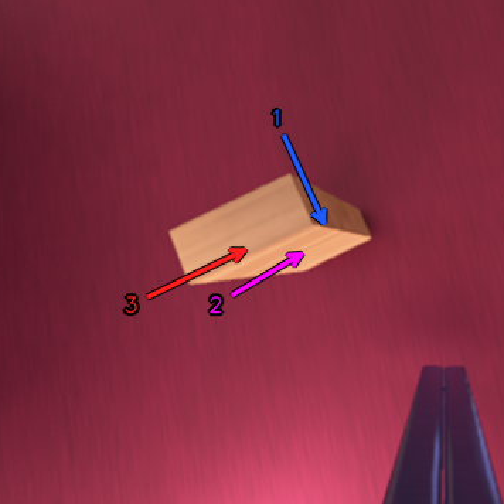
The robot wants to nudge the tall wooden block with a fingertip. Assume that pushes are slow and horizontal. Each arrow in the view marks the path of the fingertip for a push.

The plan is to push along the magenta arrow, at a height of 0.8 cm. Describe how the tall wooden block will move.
It slides along with almost no turn.
